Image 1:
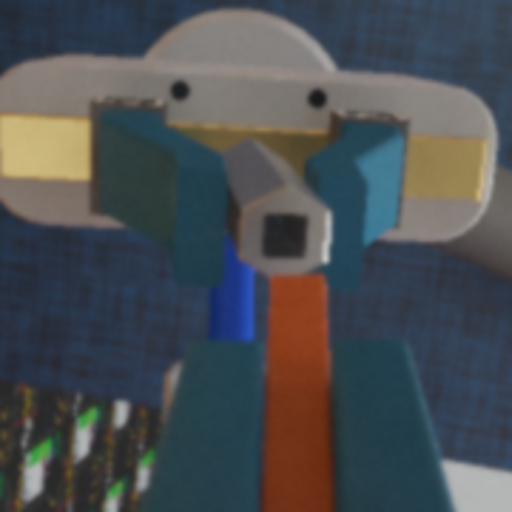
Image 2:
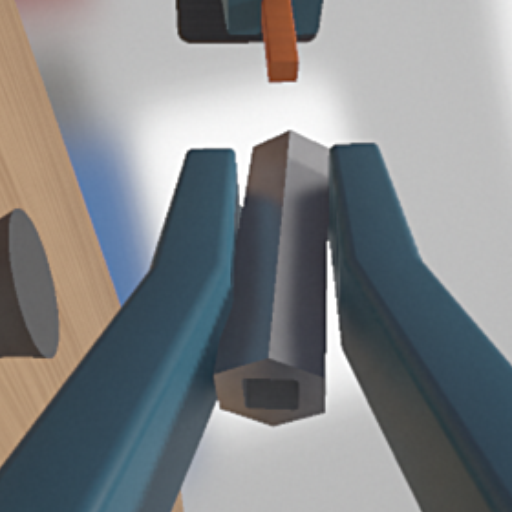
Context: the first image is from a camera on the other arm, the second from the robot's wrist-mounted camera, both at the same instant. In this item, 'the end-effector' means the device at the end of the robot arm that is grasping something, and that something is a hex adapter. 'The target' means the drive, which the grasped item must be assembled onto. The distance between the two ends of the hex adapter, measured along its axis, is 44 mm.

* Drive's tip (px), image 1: [297, 297]
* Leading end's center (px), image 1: [285, 236]
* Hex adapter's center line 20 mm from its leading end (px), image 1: [266, 206]
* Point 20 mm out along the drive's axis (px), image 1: [297, 218]
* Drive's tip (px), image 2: [283, 72]
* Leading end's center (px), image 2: [291, 163]
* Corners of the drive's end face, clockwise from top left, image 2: [269, 61], [299, 61], [297, 82], [267, 82]
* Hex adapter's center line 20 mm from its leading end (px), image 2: [283, 247]
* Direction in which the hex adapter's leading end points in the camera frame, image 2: [0.04, -0.64, 0.77]
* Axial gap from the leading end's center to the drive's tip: 29.8 mm
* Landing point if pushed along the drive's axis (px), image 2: [276, 44]
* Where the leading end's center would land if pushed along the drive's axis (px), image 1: [282, 352]
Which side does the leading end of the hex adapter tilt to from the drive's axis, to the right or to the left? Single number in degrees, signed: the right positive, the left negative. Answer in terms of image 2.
+7.4
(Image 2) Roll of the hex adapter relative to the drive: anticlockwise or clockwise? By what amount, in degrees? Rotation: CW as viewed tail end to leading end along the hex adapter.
5.0° anticlockwise
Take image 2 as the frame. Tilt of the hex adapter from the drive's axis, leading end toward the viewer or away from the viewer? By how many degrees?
15.6° away
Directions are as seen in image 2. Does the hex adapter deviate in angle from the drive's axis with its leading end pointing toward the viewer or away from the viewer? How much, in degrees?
15.6° away
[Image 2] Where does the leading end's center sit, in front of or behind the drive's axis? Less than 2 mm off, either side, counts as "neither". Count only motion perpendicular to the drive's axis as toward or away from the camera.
In front
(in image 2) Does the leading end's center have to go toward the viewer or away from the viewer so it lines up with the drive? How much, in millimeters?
8.2 mm away
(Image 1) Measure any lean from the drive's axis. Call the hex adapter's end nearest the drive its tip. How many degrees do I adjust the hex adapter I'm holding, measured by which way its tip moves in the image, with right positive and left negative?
-9.5°
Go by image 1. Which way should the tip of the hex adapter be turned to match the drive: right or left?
Left
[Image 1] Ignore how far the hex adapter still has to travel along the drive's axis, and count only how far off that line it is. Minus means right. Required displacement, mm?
-1.8 mm
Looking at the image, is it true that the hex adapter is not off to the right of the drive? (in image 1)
Yes
